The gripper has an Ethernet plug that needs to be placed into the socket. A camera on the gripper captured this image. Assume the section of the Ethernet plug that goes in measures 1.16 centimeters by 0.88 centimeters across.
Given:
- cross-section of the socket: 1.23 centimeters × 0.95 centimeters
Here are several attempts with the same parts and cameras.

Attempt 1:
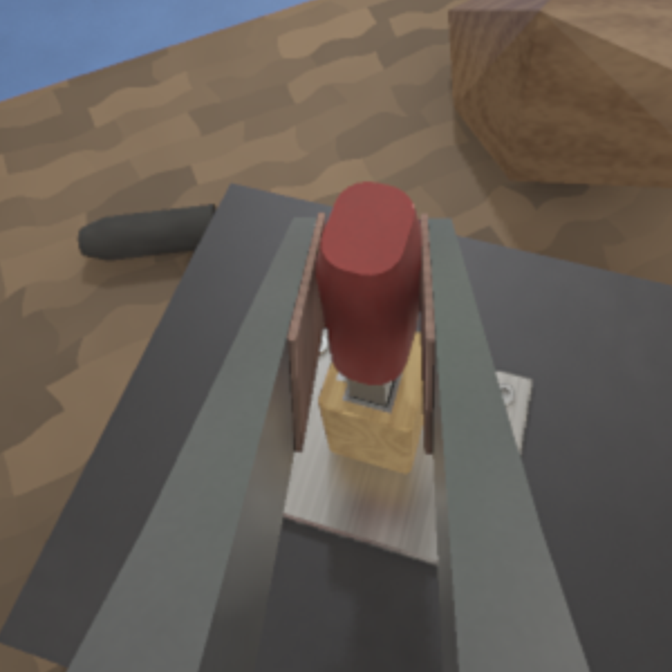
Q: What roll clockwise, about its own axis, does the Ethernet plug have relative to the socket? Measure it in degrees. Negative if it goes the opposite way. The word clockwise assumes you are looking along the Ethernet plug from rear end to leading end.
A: 0.0
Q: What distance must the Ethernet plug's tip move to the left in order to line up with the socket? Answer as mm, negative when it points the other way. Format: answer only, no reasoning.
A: -0.2
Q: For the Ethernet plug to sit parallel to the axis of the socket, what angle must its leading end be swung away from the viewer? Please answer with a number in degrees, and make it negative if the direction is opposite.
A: 0.0
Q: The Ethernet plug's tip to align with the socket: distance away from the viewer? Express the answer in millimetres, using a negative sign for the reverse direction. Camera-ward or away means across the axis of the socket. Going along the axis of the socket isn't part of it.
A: +0.2

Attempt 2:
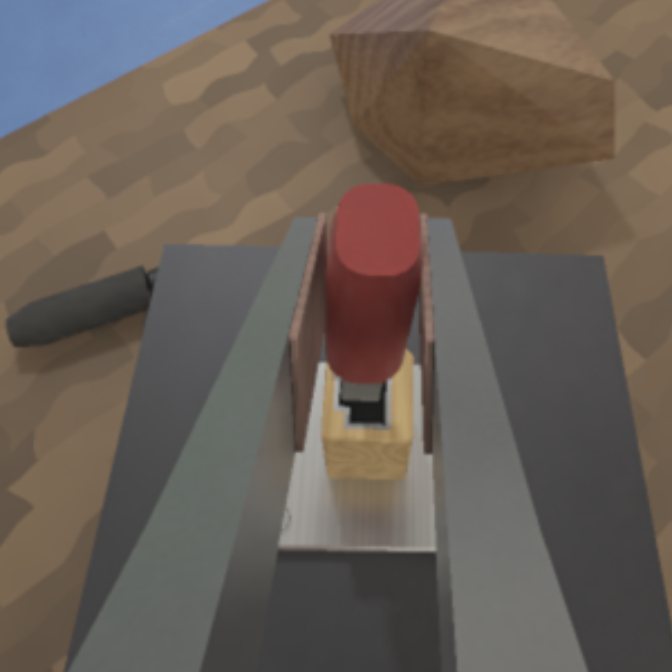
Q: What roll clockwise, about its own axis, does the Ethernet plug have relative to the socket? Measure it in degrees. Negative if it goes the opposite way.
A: 0.0
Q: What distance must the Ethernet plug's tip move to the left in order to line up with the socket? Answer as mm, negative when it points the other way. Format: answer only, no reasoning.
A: -1.4
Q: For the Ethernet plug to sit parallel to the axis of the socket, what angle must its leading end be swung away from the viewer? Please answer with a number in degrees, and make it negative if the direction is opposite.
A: -0.4
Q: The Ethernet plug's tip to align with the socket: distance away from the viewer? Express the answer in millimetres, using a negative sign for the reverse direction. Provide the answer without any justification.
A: +0.7

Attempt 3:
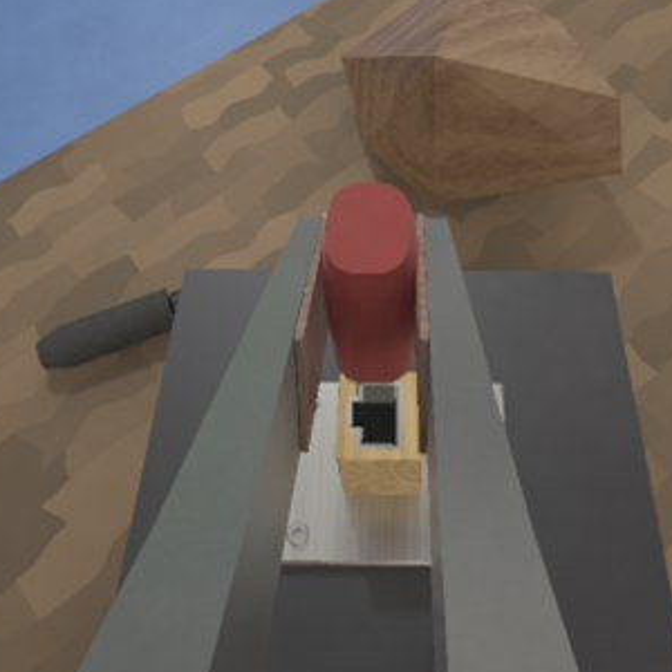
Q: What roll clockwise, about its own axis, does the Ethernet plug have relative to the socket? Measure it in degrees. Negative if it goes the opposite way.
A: 0.0
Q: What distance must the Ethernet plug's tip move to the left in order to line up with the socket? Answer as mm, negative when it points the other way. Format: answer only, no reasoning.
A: 0.0
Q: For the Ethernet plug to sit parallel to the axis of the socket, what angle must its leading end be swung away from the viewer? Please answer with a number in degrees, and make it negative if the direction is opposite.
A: 0.0
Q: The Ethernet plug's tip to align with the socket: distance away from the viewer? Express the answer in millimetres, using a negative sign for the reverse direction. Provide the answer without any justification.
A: 0.0

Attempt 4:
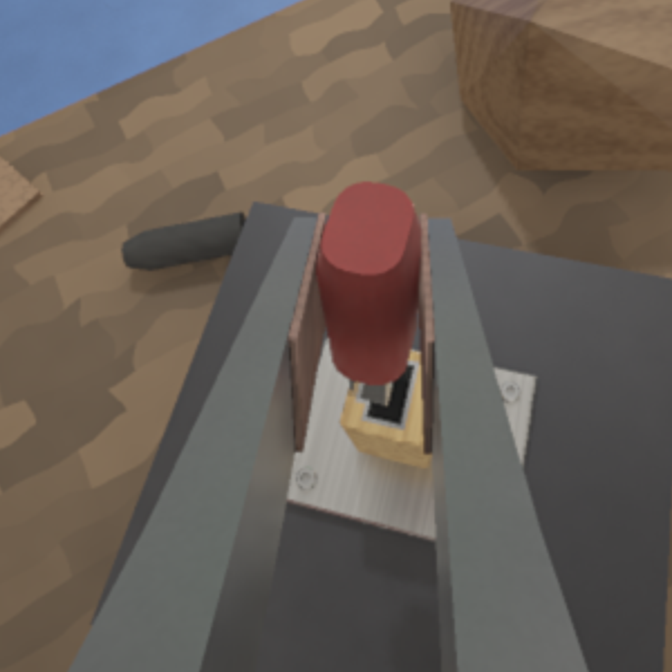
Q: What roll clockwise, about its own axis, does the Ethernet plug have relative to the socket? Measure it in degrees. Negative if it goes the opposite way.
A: -0.3
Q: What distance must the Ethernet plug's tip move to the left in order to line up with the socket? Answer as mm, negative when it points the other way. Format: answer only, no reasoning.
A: -0.6
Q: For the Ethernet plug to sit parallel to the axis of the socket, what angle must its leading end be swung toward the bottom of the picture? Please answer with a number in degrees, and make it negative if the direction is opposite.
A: -6.1
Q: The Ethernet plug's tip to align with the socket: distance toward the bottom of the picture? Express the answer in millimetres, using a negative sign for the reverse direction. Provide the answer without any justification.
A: -1.7

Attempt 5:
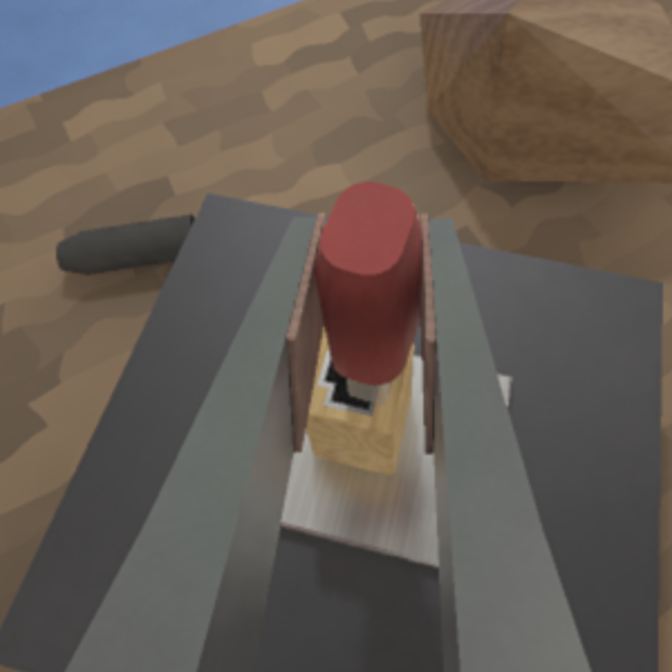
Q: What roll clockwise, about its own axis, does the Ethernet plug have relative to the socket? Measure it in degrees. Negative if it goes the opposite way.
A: +4.5
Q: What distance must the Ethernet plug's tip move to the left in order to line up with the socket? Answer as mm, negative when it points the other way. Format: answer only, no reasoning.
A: +3.6
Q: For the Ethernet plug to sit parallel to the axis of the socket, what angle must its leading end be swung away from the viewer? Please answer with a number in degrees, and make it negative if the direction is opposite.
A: 0.0
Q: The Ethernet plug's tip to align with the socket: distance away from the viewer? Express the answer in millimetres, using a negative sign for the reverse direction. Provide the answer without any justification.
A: +0.8

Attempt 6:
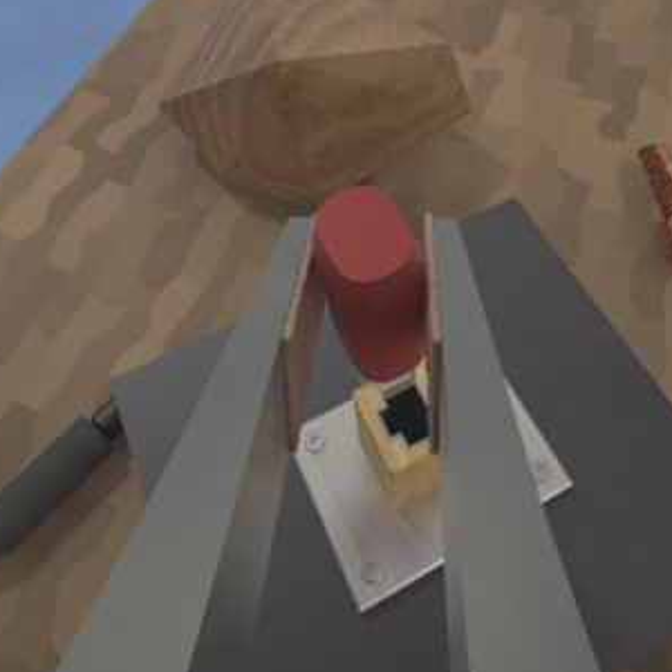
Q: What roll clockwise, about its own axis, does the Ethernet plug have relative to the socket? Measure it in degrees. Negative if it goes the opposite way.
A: -0.6
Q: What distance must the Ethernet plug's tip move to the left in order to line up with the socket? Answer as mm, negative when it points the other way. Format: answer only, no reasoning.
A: -4.9
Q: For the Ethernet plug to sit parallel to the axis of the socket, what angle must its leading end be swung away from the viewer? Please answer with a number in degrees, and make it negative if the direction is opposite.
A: -2.5
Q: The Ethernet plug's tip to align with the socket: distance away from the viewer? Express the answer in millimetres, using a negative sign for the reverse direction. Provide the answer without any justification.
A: -2.0

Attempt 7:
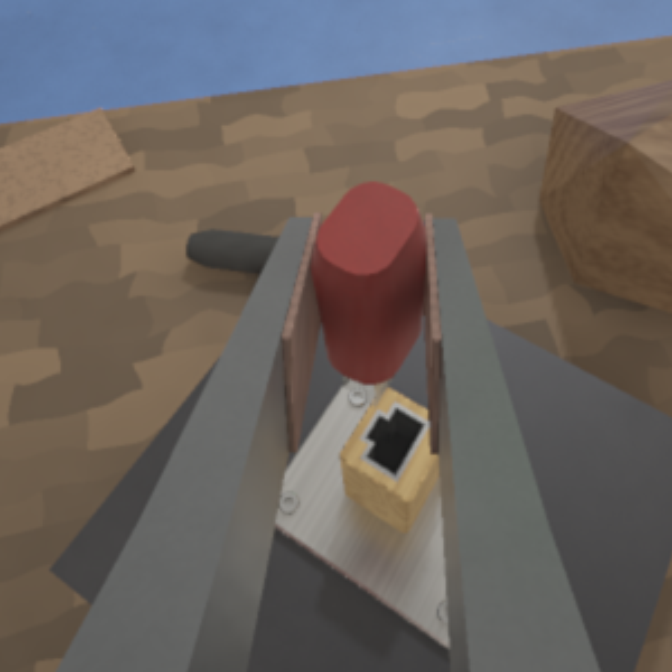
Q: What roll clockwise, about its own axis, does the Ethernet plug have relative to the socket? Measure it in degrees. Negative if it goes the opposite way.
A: -0.3
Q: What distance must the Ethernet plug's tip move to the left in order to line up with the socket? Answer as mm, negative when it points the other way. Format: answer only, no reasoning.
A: -3.8
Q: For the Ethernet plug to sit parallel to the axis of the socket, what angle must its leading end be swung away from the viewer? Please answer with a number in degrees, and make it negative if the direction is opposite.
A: -1.4
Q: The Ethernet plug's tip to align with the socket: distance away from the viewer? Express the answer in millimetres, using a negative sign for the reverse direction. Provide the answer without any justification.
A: -2.5
